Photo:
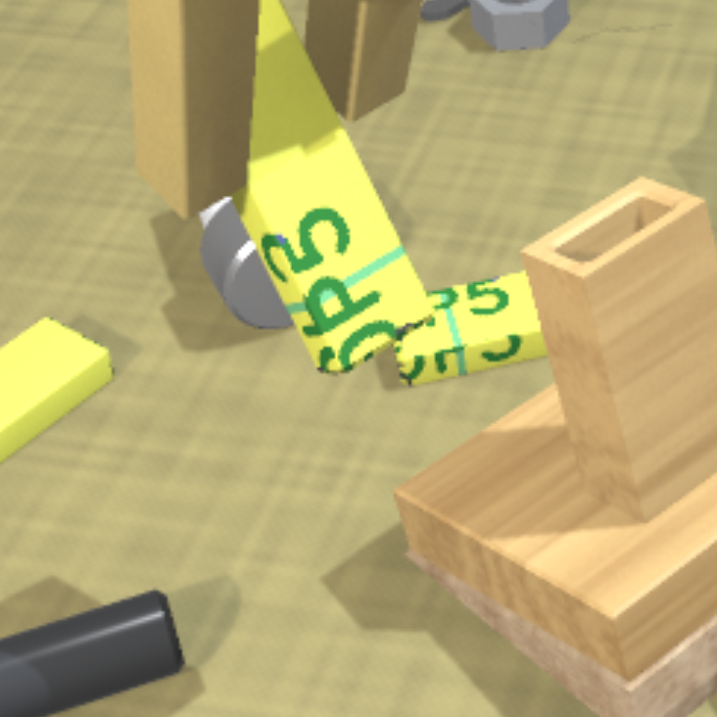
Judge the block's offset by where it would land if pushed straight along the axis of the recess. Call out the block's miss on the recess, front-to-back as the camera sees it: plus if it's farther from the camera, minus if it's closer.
-18.1 mm
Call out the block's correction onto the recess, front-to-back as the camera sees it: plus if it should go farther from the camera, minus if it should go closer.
+18.1 mm
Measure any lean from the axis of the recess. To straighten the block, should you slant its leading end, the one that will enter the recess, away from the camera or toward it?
away
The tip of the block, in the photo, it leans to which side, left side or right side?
right
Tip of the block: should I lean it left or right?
Left.
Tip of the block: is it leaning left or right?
Right.
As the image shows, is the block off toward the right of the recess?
No
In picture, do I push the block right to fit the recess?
Yes
